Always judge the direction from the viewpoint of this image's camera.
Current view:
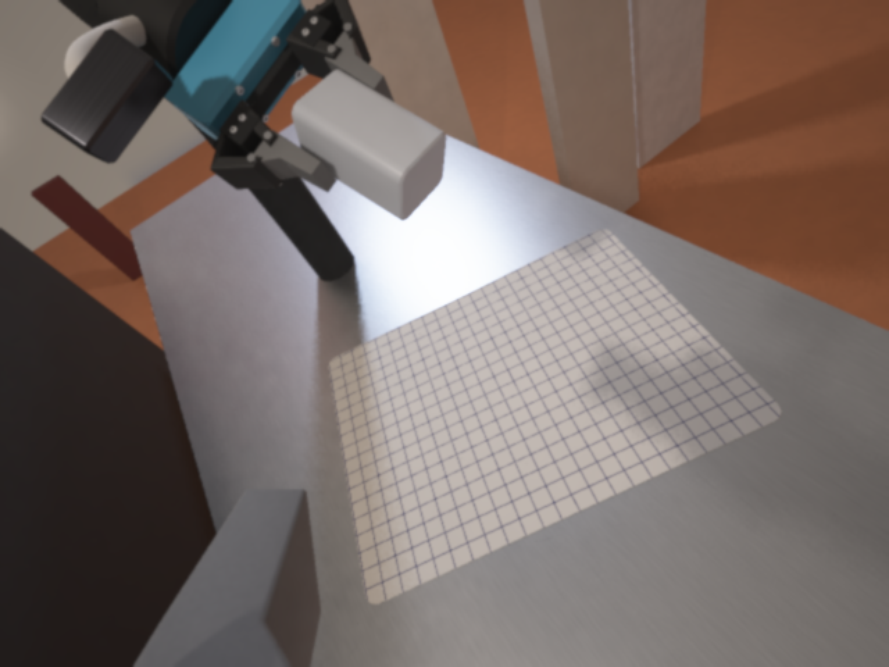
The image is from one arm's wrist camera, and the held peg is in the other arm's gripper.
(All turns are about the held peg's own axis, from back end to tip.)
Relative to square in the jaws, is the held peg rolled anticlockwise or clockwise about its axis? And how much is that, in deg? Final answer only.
19 degrees clockwise
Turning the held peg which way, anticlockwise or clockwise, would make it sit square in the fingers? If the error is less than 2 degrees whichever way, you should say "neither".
Anticlockwise
